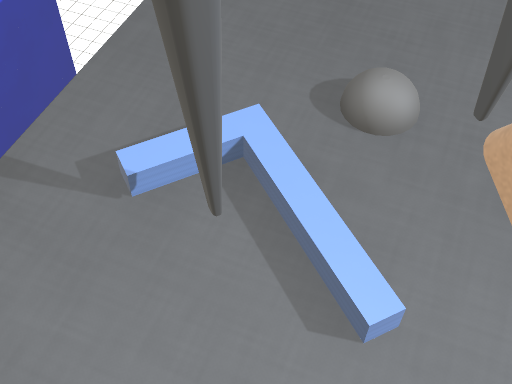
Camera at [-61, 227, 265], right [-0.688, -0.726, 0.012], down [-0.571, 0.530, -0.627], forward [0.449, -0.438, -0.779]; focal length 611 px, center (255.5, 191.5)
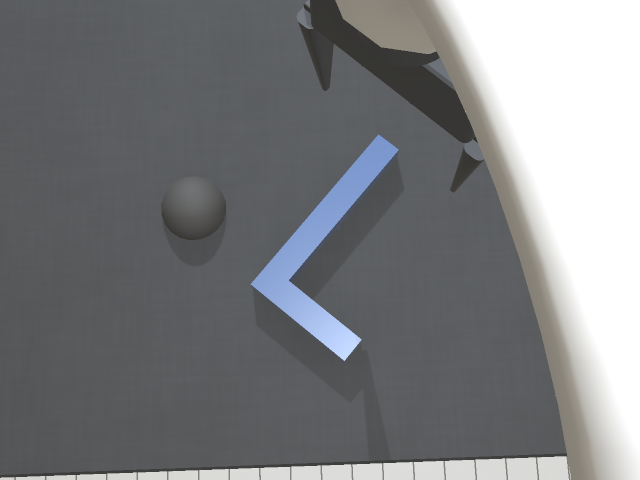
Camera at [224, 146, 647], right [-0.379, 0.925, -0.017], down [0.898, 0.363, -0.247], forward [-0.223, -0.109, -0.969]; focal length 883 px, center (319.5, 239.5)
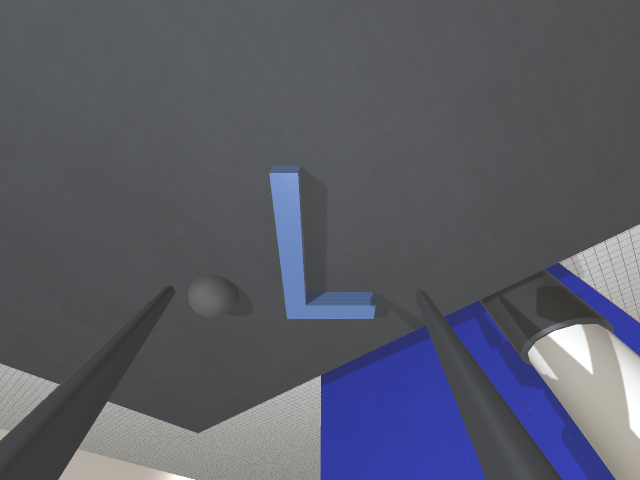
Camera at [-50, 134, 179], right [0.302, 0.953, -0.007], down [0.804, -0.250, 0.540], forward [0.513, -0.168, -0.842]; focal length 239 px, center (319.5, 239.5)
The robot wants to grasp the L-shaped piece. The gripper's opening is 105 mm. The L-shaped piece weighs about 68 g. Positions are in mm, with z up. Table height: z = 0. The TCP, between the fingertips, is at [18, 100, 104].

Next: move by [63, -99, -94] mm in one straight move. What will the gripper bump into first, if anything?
The L-shaped piece
